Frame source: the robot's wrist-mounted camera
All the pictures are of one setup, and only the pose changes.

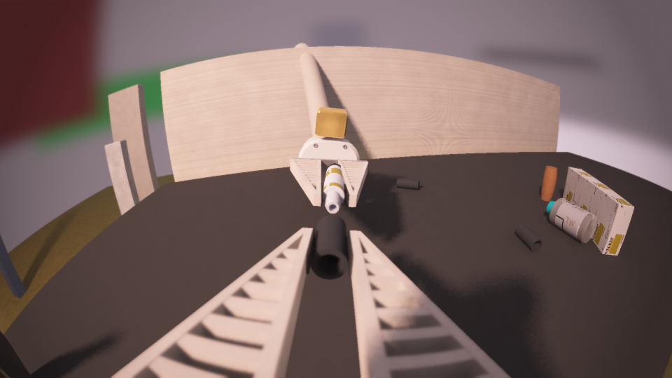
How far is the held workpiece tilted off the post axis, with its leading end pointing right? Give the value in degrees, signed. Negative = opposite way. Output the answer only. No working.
0
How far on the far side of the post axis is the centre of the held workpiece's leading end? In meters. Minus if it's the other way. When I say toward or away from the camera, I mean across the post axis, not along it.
-0.0001
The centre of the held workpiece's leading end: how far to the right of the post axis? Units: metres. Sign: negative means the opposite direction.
0.0000
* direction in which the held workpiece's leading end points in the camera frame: [0.02, -0.33, 0.94]

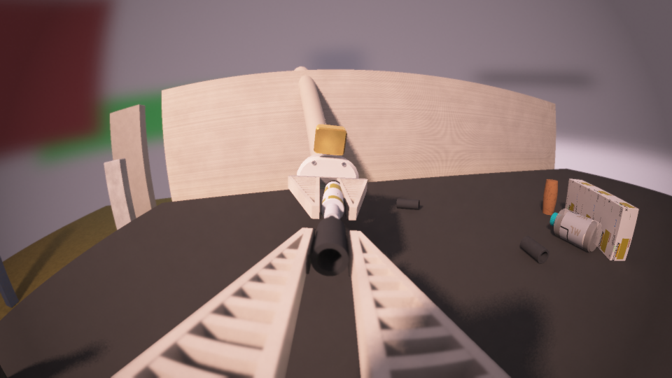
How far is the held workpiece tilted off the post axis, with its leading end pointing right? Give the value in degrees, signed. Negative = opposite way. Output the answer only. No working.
0
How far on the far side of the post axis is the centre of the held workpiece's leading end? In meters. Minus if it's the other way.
0.0000
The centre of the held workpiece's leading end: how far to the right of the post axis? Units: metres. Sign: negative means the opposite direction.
0.0000
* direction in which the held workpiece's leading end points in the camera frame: [0.00, -0.22, 0.97]
